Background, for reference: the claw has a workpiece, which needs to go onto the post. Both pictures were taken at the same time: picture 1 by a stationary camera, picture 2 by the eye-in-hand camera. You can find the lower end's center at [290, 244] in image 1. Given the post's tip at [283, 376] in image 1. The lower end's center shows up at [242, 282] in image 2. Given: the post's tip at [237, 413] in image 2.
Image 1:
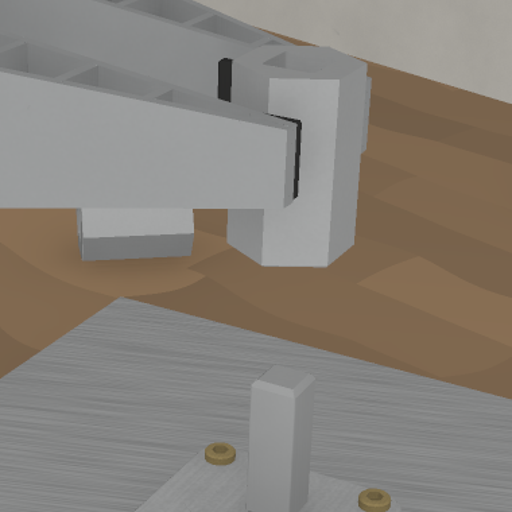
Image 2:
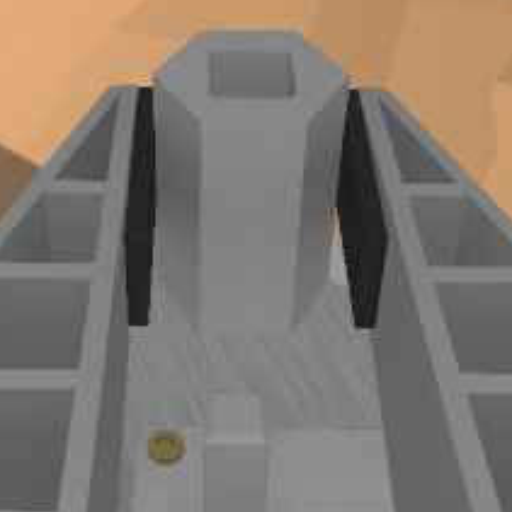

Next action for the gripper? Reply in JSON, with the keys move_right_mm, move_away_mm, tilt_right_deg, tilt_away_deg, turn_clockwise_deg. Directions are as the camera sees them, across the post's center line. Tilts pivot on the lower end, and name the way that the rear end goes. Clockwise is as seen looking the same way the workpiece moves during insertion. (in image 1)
{"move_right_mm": 0.0, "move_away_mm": 0.0, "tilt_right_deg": 0, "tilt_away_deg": 0, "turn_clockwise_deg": 0}
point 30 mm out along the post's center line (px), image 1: [291, 229]
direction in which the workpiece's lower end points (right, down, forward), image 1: [-0.04, 0.88, 0.47]
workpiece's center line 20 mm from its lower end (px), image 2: [247, 165]
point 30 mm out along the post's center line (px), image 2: [243, 266]
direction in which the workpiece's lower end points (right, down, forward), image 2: [0.00, 0.81, 0.59]
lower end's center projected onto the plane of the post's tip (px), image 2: [237, 413]
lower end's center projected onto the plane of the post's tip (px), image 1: [283, 376]
